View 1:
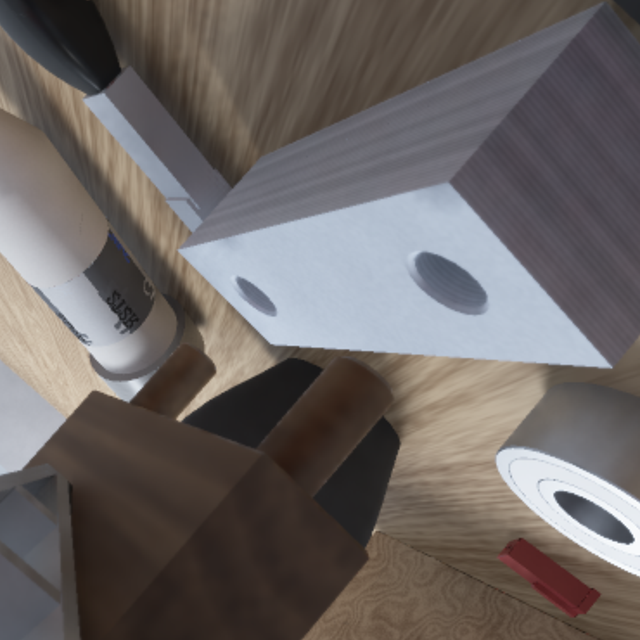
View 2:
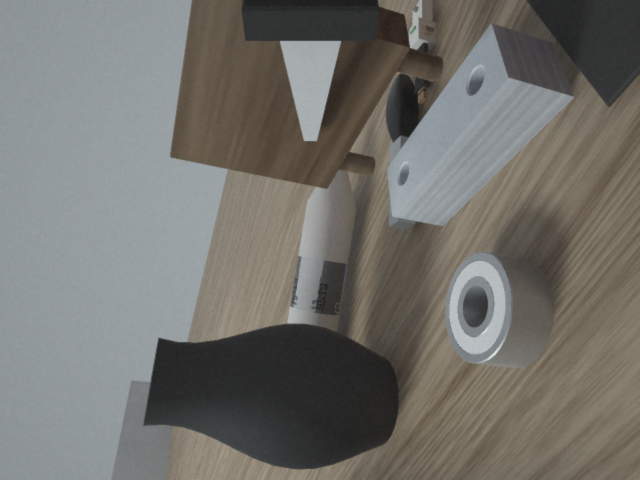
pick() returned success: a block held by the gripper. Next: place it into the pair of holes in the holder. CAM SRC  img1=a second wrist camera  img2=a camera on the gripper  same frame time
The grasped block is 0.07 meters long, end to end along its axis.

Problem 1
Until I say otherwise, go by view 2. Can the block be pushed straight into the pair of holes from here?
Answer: Yes. It's lined up and straight, so slide it straight in.
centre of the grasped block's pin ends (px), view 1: [266, 363]
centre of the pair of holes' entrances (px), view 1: [329, 291]
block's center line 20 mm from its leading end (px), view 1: [161, 482]
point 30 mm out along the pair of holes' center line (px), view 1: [174, 468]
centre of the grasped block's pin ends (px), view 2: [401, 123]
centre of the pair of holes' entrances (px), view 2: [435, 132]
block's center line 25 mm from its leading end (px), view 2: [329, 105]
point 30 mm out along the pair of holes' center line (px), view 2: [351, 111]
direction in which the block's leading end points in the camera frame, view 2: [0.95, 0.17, 0.26]
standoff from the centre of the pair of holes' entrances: 12.4 mm
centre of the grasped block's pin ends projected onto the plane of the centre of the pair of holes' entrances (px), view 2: [435, 132]
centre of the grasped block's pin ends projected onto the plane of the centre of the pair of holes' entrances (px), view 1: [329, 291]
